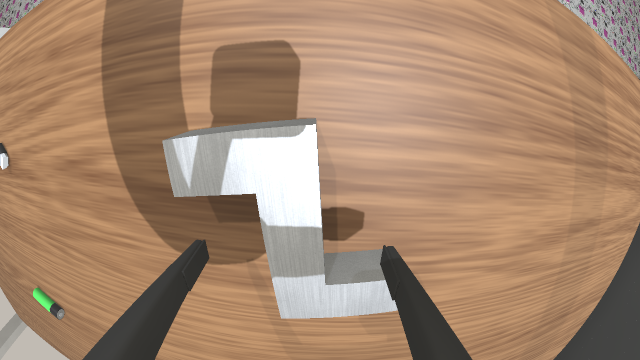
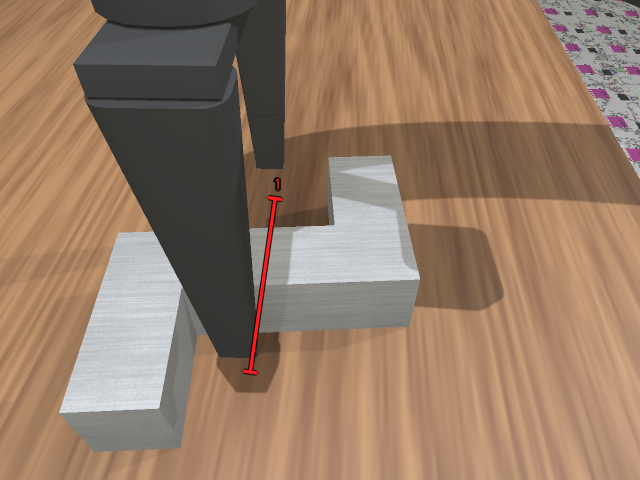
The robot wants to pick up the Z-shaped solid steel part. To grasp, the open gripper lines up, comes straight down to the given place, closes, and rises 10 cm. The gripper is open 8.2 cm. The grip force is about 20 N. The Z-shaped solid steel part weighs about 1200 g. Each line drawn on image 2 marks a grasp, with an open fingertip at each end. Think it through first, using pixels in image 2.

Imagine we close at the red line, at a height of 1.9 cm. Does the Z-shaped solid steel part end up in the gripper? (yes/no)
Open fingertips: [250, 372] and [275, 198]
Way in: clear.
The fingers overlap it by 1.0 cm from their tips.
Width at the pads: 2.8 cm
Once gripped, the pads press on it about 5° from head-on.
Weight: about 1200 g
Center of mass: [265, 280], 0.1 cm horizontally from the middle of where it's gripped
The pads can hold that.
Answer: yes
